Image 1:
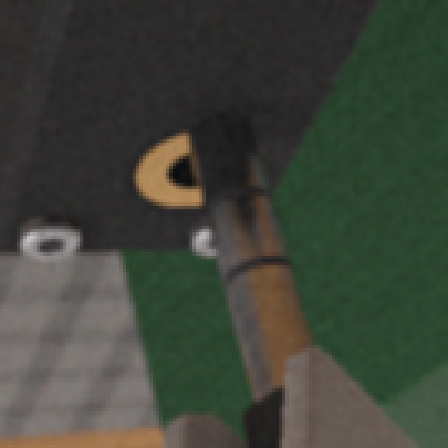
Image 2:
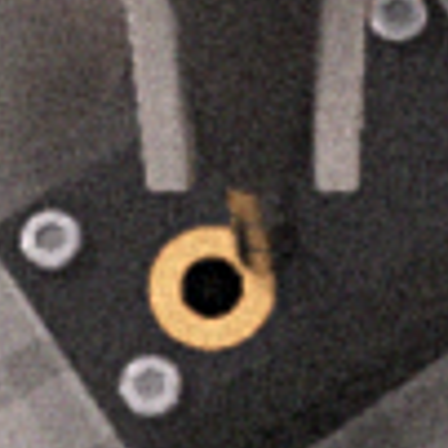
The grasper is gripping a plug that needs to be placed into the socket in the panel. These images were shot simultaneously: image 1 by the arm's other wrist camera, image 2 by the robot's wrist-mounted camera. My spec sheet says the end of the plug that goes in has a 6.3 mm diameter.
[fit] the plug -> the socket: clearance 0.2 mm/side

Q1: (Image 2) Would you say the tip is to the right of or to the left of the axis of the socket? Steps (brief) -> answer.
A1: Tip at (265, 248), socket at (211, 287)
Gap along the axis ≈ 0.2 mm
Pushed straight in, it lands at (265, 249)
Its miss has a component of 59.2 px to the right
Scale that way ≈ 9.93 px/mm
Offset = 59.2 / 9.93 = 6.0 mm
Answer: Right
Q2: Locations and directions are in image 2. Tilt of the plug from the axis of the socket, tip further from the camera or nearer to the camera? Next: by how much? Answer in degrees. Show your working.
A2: Tip at (265, 248)
50 mm back along its center line: (247, 31)
If it were straight, that would be at (247, 39)
The difference has a component of 8.1 px further from the camera
At about 13.71 px/mm, that's 8.1 / 13.71 = 0.6 mm
Its tail end leans asin(0.6 / 50) = 1° that way, so its tip points nearer to the camera
Answer: 1 degree nearer
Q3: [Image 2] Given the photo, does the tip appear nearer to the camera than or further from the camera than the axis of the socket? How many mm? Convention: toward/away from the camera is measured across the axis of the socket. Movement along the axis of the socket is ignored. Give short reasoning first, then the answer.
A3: Image 2: tip at (265, 248), socket at (211, 287)
Image 1: tip at (217, 128), socket at (199, 169)
Let g be the gap along the axis, d the offset away from image 2's camera, and s the offset to the right in image 2
s ≈ 6.0 mm
In image 2 it looks 2.5 mm out along the axis: 0.26 g + 0.96 d - 0.07 s = 2.5
In image 1 it looks -3.3 mm out along the axis: 0.83 g - 0.43 d - 0.35 s = -3.3
Solving: g = 0.1 mm, d = 3.0 mm
Answer: 3.0 mm further
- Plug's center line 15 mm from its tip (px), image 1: (254, 261)
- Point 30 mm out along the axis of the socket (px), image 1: (273, 441)
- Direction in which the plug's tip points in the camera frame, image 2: [0.00, 0.25, 0.97]
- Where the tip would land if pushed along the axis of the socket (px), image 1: (217, 126)
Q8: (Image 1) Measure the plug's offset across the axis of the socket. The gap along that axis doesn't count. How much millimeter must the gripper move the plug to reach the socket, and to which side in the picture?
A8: 2.8 mm to the left
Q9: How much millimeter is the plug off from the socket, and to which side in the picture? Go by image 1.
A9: 2.8 mm to the right
